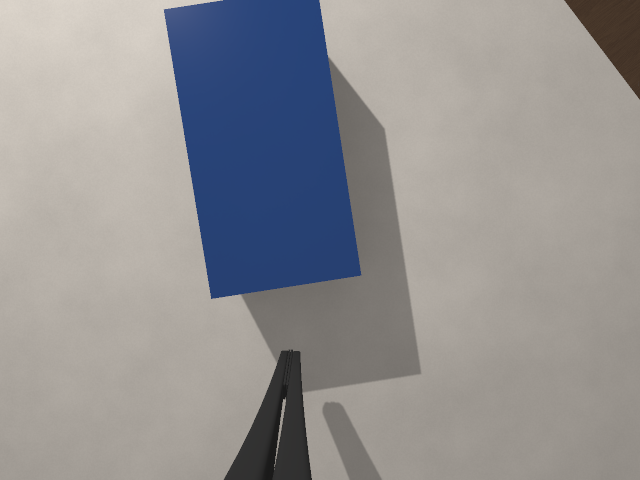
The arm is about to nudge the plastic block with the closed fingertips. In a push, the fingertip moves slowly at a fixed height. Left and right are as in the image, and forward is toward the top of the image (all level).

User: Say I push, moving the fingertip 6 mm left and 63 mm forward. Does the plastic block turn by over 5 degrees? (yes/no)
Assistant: no
